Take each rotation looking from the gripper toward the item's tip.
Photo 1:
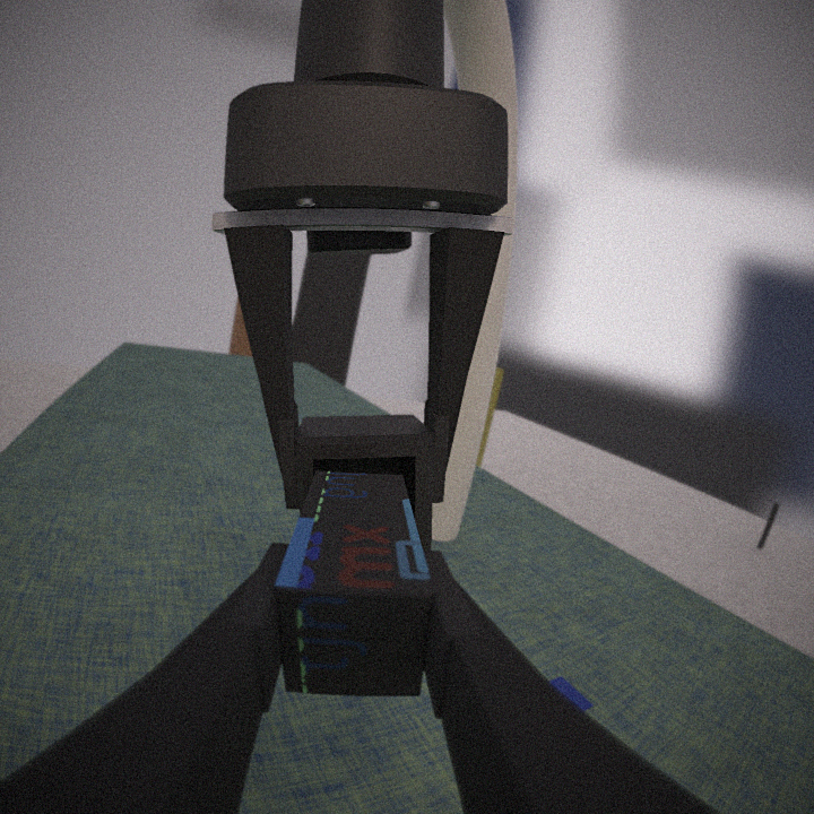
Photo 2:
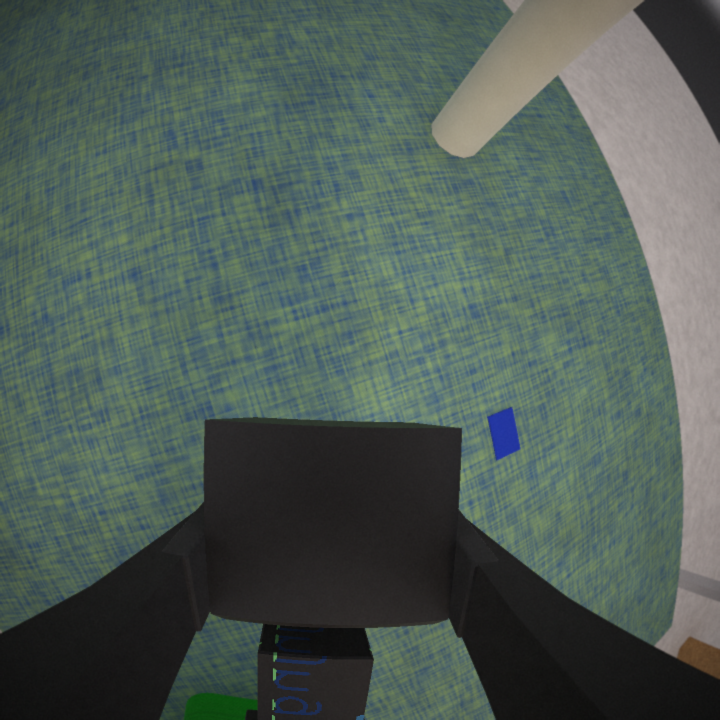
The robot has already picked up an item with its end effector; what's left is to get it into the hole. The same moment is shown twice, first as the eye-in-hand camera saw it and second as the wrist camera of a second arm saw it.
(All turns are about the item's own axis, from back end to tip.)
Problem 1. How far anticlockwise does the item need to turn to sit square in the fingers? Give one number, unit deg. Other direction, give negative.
0
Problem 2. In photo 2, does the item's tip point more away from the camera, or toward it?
toward
